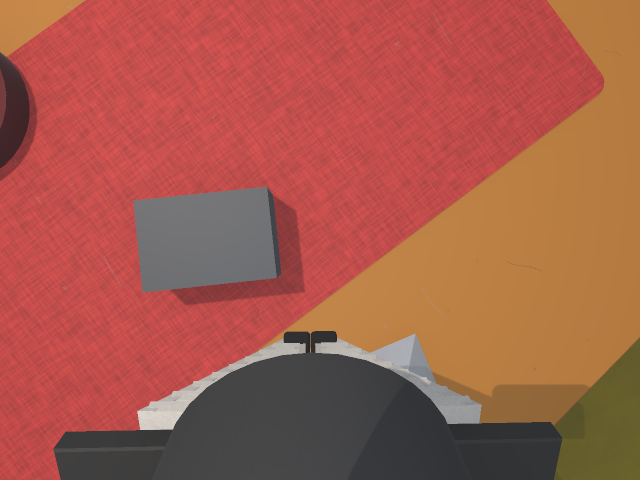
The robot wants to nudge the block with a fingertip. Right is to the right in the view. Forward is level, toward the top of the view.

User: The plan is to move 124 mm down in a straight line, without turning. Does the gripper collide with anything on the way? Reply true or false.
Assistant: false
